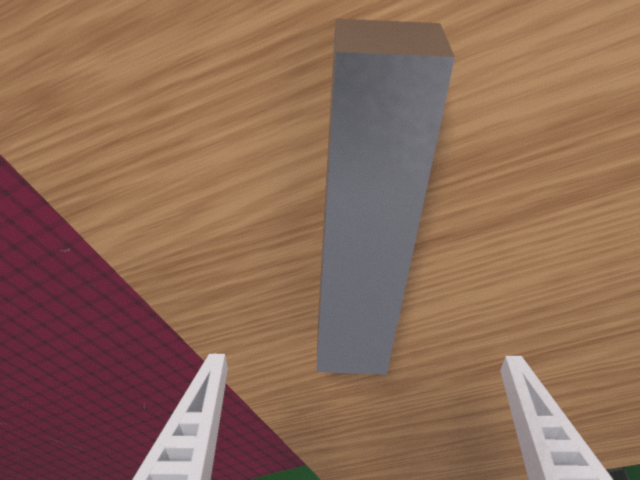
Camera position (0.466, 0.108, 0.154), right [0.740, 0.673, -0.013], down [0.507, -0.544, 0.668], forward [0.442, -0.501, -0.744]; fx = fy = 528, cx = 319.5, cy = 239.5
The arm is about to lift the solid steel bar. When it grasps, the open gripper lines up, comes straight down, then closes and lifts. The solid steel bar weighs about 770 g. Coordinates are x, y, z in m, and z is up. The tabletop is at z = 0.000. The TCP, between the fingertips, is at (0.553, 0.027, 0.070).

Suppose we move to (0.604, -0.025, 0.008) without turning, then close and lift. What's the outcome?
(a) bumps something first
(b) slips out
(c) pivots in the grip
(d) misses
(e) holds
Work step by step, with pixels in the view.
Open fingertips: (271, 341) and (436, 342)
Their height above the table: 0.008 m
Way in: clear.
The fingers overlap it by 0.015 m from their tips.
Width at the pads: 0.030 m
Once gripped, the pads press on it head-on.
Weight: about 770 g
Center of mass: (366, 232), 0.069 m horizontally from the middle of where it's gripped
That's more twist than the pads can resist.
Answer: c

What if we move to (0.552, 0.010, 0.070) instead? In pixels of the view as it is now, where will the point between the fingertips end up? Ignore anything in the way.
(318, 385)

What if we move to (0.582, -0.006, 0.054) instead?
(352, 396)
